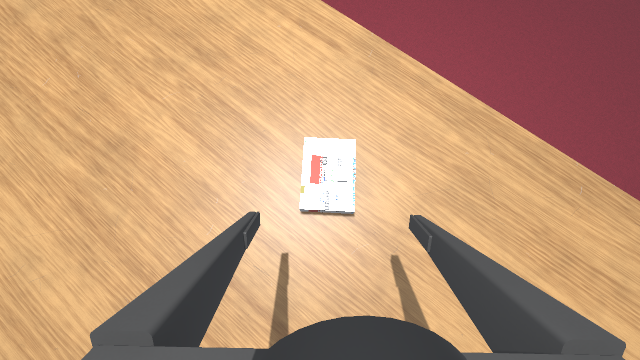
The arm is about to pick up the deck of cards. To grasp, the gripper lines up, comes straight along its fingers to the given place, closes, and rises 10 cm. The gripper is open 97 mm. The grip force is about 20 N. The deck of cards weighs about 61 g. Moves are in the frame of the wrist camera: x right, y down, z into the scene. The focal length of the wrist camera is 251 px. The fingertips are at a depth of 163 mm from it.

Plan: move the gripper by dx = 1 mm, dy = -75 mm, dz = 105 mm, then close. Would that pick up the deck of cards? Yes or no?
No

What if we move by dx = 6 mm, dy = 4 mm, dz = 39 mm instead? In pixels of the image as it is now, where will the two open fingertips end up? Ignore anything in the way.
[278, 215] and [398, 218]
